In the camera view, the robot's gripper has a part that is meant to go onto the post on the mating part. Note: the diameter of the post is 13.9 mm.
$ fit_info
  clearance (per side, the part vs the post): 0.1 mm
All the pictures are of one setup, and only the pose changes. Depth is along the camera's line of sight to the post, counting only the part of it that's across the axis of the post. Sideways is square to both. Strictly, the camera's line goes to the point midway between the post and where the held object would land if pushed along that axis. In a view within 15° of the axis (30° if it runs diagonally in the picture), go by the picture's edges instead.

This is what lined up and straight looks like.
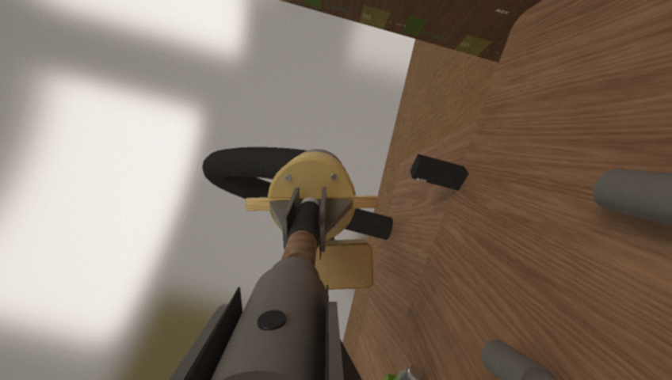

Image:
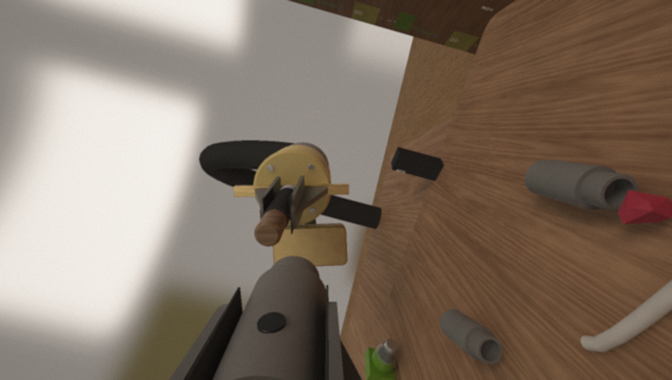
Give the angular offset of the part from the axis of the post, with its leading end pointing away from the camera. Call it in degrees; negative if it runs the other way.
0
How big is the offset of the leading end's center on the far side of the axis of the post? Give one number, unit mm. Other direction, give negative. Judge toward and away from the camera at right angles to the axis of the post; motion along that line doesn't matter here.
-7
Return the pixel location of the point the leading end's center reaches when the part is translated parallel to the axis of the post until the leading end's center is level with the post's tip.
(303, 234)

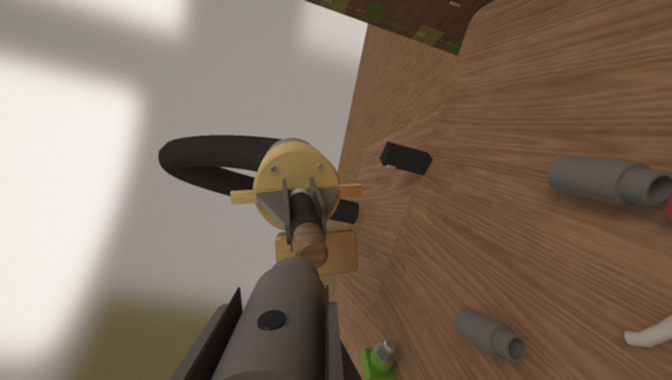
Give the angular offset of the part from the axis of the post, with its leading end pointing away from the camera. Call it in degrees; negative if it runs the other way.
4
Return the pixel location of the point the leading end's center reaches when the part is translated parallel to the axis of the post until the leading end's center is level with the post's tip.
(292, 259)

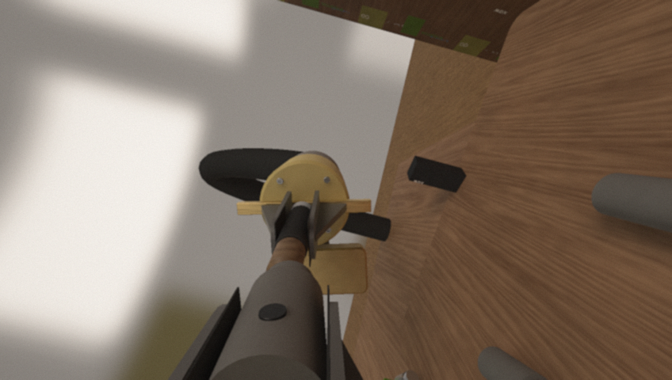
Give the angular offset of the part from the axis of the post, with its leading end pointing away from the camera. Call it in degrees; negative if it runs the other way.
5
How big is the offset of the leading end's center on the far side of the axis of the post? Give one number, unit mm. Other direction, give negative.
-1
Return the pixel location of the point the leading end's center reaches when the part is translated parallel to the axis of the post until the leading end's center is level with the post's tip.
(291, 275)

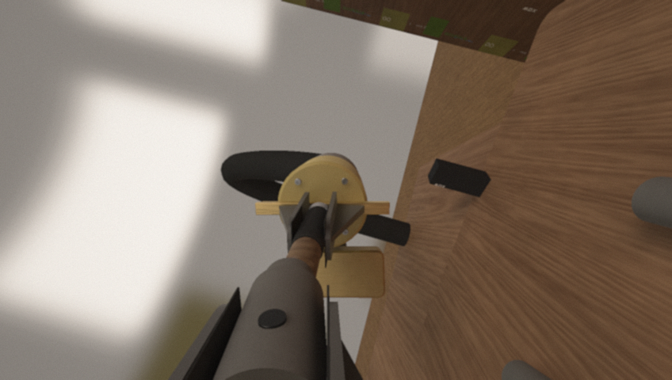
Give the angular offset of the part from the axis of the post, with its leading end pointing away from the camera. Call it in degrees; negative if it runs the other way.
2
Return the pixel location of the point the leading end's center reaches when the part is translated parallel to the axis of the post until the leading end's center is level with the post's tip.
(292, 272)

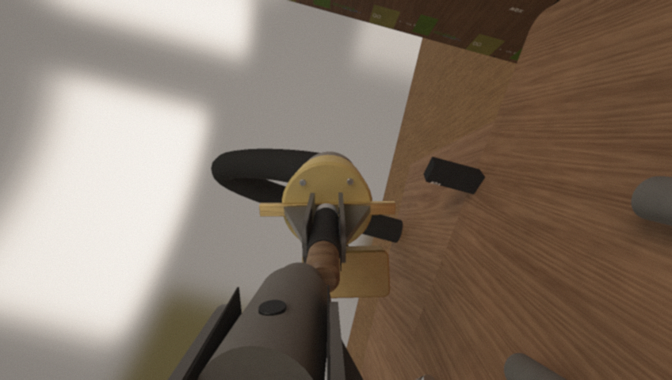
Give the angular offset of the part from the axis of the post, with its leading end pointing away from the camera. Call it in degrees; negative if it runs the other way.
7
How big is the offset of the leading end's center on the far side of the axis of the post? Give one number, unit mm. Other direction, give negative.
1
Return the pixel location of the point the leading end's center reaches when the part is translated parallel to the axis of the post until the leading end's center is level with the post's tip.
(301, 280)

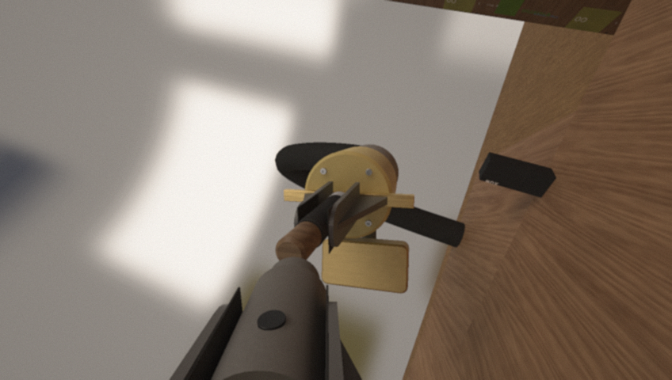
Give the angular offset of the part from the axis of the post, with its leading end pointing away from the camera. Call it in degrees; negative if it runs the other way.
11
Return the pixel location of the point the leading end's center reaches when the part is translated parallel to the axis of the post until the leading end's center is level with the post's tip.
(306, 264)

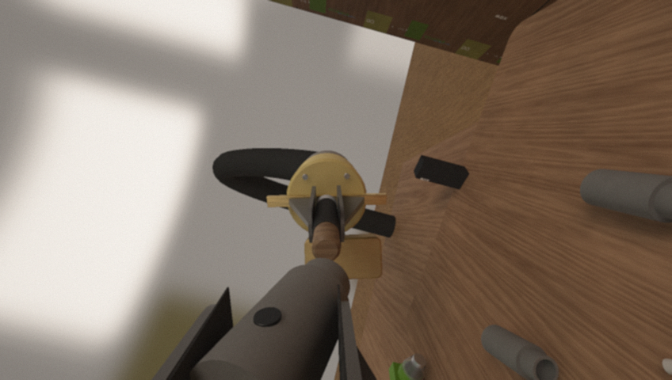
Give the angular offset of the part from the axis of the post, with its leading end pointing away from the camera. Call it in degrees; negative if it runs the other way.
0
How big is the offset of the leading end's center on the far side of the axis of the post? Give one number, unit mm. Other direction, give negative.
-3
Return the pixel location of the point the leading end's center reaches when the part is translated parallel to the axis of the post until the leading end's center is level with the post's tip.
(325, 244)
